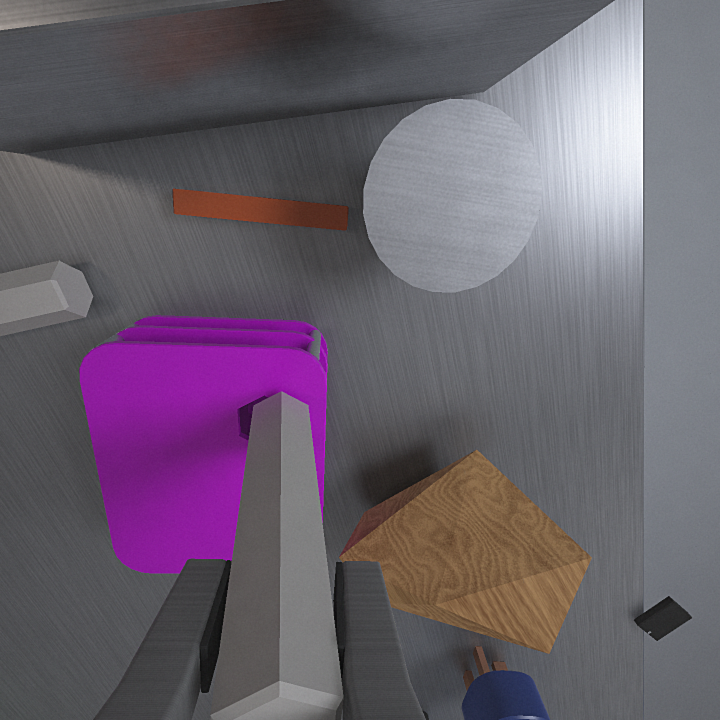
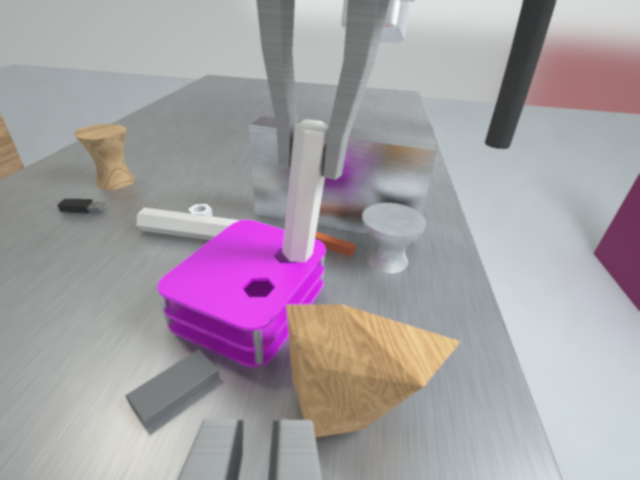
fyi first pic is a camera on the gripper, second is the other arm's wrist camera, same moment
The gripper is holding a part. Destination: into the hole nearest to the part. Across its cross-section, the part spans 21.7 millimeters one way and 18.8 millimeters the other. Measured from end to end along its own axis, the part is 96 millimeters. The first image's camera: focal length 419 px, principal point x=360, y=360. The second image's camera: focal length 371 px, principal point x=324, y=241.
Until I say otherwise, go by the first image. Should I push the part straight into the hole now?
Not yet. Tilt the part's back end 6 degrees left, pivoting on its tip. Shift the part 4.9 mm left and 4.3 mm away from the camera. Then push it straight in.
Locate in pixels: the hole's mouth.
x=265, y=423
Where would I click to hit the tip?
x=280, y=417
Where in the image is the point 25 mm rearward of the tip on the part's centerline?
x=280, y=457
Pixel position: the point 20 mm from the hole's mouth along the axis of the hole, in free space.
x=255, y=454
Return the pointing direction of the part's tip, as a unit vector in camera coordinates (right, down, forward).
[-0.17, -0.36, 0.92]
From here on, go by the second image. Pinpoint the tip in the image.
x=297, y=254
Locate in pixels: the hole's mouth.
x=288, y=255
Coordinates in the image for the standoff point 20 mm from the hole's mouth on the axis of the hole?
x=287, y=232
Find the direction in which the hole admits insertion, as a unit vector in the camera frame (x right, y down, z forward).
[-0.05, 0.82, 0.57]
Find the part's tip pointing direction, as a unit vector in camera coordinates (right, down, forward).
[-0.15, 0.79, 0.60]
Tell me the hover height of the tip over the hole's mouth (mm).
1.0
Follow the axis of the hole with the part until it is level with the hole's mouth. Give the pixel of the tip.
x=297, y=255
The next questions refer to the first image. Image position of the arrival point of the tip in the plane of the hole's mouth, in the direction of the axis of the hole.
x=281, y=415
